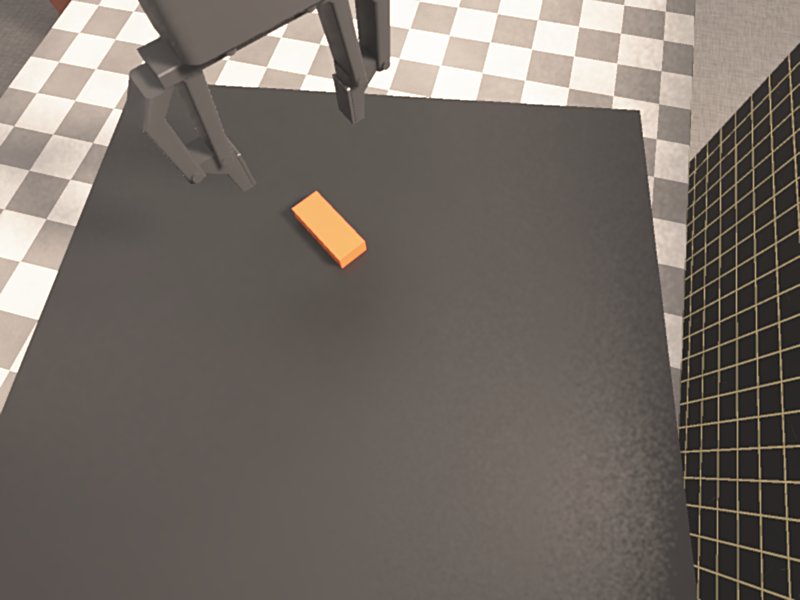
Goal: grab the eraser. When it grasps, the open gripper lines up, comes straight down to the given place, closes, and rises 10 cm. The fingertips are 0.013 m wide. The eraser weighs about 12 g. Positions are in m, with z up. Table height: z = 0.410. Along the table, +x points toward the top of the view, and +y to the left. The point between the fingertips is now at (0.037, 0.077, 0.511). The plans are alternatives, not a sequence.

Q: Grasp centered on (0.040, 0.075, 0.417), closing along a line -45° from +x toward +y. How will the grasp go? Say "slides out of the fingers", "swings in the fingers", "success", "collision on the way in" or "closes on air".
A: success

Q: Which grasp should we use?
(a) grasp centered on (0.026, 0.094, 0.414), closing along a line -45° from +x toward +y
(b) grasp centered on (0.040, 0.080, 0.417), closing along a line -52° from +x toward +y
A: (b)

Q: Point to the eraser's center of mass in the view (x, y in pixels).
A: (329, 229)

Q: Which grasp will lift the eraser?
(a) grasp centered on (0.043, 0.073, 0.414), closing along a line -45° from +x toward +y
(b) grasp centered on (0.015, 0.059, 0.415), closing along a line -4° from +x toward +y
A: (a)

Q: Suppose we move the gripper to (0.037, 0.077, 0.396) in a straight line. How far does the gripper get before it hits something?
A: About 0.102 m

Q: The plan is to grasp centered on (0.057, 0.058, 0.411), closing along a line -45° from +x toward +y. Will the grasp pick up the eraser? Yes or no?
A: No

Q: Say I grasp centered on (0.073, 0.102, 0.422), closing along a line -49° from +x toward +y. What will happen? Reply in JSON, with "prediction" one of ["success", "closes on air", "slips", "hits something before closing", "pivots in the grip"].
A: {"prediction": "closes on air"}

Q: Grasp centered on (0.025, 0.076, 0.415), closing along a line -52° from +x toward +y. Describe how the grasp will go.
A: It's held firmly, and lifts cleanly.

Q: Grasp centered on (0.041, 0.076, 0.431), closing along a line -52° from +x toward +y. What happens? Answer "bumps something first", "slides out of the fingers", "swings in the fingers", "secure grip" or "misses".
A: misses
